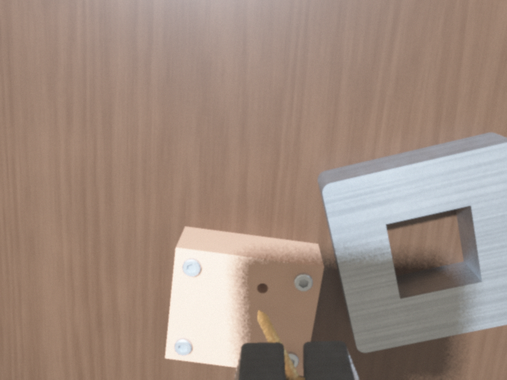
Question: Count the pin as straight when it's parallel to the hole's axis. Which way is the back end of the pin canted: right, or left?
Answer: It's canted right.
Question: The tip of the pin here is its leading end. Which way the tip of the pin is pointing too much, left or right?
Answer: It points too much to the left.
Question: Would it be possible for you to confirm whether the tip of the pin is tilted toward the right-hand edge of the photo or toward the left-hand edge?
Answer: It is tilted toward the left-hand edge.
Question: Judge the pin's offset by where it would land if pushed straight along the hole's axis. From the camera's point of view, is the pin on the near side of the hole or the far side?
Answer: The far side.
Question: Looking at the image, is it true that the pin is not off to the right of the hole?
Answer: Yes
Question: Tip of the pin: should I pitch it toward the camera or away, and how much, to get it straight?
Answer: Toward, 2.6°
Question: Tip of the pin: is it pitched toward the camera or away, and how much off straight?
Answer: Away, 2.6°
